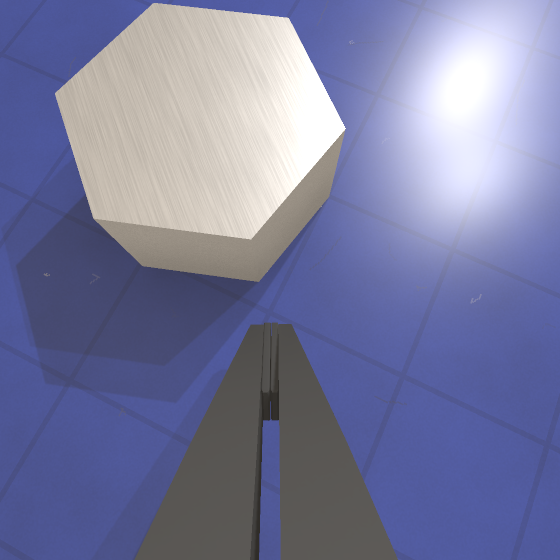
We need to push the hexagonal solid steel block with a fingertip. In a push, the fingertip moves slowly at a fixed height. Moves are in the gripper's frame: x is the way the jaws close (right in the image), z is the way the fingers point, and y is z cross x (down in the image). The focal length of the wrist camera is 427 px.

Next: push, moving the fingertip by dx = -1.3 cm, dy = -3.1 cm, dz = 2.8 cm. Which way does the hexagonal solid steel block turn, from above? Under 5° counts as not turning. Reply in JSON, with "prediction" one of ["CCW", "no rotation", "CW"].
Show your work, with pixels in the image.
The push goes from [271, 335] to [232, 218].
In the image, it goes mostly up.
The center of mass is at [209, 151]. Projected to the push's height, it's at [212, 161].
The push's line passes through the center of mass.
Pushing up, through the center of mass, slides it with almost no turn.
Answer: {"prediction": "no rotation"}

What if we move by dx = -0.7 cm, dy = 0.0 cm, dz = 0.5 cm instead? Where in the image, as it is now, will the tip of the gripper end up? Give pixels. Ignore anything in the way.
[251, 326]

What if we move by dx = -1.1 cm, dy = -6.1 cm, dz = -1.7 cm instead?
[219, 154]

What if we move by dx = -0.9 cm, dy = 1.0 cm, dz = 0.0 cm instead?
[245, 361]
